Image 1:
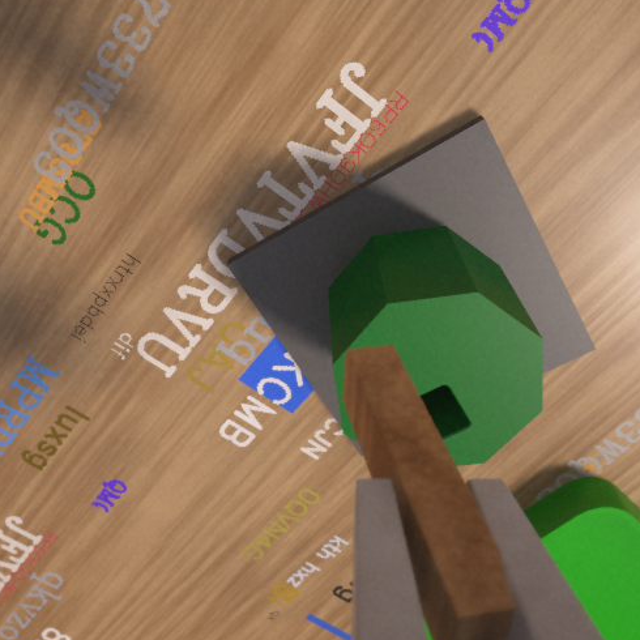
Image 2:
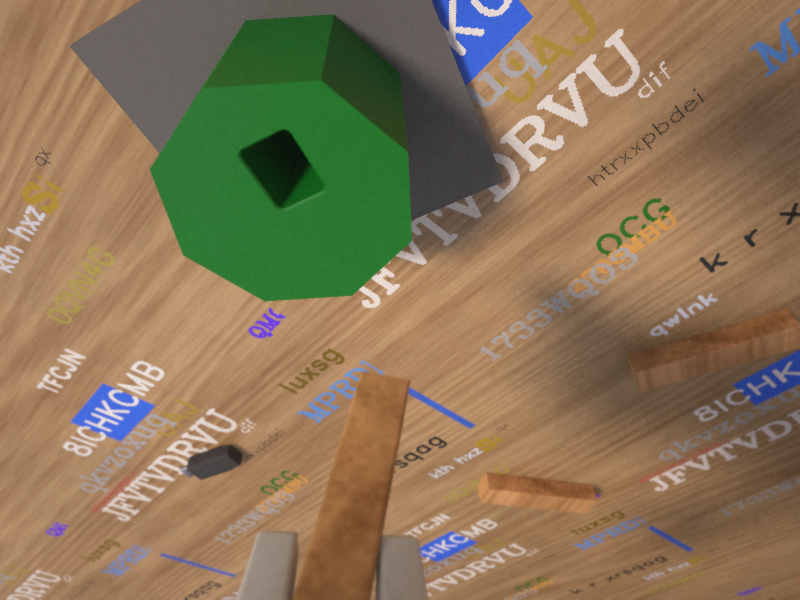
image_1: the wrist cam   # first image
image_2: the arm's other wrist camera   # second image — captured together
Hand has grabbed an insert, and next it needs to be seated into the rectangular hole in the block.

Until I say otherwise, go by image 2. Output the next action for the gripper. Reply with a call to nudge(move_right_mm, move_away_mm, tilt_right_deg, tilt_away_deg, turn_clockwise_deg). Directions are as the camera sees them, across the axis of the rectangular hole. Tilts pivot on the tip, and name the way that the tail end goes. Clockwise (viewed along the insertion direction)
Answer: nudge(-25.4, -33.0, 11, 4, -32)
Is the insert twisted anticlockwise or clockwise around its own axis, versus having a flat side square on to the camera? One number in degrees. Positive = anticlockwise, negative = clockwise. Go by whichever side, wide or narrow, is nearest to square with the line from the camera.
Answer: 4.2
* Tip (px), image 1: (368, 374)
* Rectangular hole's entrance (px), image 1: (439, 414)
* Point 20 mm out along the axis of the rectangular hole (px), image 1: (452, 461)
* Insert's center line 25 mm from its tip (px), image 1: (403, 454)
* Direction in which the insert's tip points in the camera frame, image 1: [-0.17, -0.52, 0.84]
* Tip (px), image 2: (382, 398)
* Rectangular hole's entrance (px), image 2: (283, 172)
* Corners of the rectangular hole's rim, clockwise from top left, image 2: (237, 153), (286, 128), (326, 190), (280, 211)
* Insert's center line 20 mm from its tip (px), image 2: (364, 476)
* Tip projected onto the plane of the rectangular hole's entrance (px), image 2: (381, 297)
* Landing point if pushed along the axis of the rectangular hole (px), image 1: (358, 303)
